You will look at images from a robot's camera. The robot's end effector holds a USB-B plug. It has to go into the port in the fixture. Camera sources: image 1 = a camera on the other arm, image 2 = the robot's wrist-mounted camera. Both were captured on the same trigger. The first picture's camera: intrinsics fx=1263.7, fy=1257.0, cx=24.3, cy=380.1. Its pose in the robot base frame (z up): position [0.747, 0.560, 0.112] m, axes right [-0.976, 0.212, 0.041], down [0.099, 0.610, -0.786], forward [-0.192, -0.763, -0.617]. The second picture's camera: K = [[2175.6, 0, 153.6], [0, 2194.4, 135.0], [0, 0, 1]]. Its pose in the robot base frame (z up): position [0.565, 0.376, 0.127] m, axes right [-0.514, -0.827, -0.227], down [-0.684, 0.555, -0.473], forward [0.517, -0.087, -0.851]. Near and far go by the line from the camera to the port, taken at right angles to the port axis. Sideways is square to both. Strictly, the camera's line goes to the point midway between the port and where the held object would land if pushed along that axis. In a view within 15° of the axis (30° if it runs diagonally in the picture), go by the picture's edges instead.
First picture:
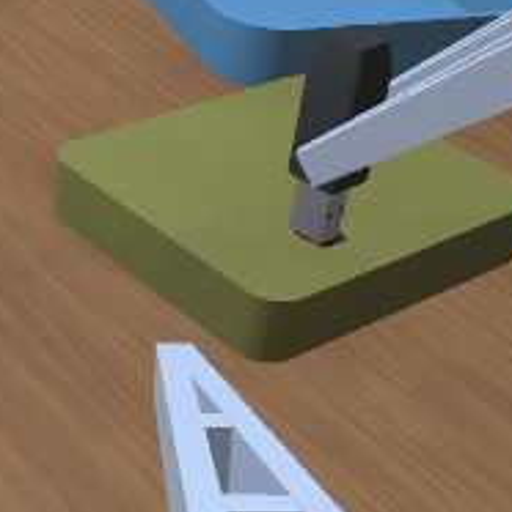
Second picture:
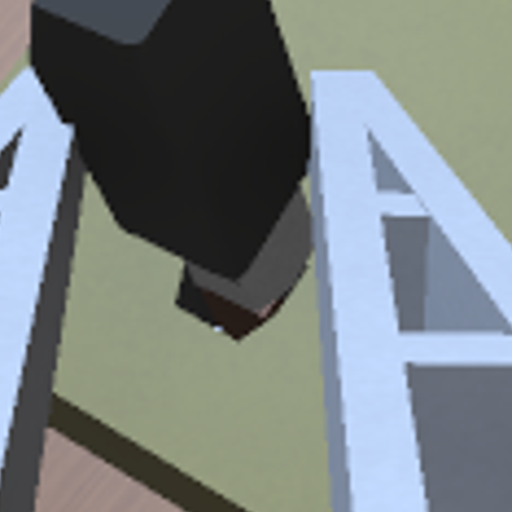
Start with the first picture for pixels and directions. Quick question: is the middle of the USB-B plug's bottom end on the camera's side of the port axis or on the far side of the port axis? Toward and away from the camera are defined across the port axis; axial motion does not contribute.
Far side
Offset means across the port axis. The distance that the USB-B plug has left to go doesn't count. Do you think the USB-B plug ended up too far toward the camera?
No
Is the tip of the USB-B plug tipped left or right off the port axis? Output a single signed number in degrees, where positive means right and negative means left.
0.0
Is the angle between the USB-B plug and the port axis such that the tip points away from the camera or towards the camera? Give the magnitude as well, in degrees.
0.0°
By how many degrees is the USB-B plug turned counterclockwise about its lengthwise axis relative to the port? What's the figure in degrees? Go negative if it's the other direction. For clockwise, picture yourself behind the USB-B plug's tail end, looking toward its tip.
+3.5
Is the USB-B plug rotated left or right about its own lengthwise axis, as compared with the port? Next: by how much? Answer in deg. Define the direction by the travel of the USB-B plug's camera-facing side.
Right, 3.5°
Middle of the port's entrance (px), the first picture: [322, 235]
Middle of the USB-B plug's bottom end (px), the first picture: [315, 229]
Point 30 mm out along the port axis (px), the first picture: [352, 96]
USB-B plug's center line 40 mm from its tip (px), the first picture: [356, 40]
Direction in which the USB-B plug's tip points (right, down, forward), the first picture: [-0.04, 0.79, 0.62]
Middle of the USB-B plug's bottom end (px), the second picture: [251, 259]
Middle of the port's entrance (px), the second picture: [234, 281]
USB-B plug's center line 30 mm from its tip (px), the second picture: [161, 56]
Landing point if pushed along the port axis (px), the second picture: [251, 260]
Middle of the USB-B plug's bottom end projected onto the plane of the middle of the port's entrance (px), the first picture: [315, 230]
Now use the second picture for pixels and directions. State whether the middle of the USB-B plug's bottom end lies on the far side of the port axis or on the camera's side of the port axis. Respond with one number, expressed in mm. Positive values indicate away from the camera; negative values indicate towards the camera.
+1.0
